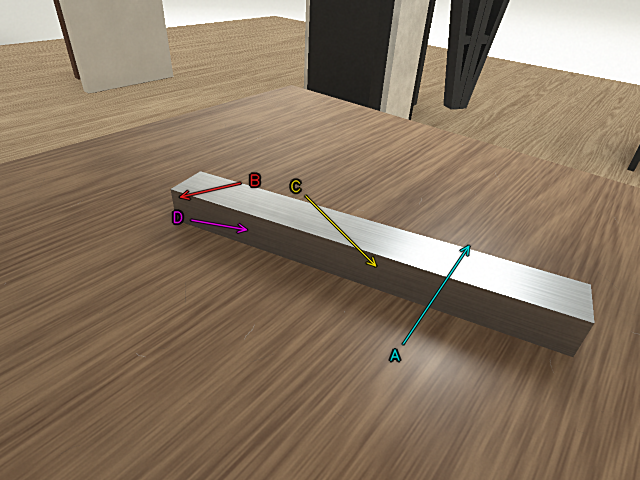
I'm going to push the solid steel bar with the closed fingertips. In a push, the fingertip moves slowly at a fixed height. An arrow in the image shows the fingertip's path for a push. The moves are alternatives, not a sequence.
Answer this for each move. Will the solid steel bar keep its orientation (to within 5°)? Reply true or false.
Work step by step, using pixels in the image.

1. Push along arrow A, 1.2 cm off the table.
Center of mass: [353, 247]
Path: [403, 344] to [468, 246]
Looking along the push, its line passes 5.9 cm right of the center of mass.
Pushing on the right turns it counterclockwise.
Answer: false

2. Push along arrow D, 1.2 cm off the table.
Center of mass: [353, 247]
Path: [191, 220] to [246, 229]
The line of the push goes through the center of mass.
That leaves almost no lever to turn it.
Answer: true

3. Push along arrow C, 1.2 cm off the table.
Center of mass: [353, 247]
Path: [305, 196] to [375, 265]
Looking along the push, its line passes 0.3 cm left of the center of mass.
That leaves almost no lever to turn it.
Answer: true
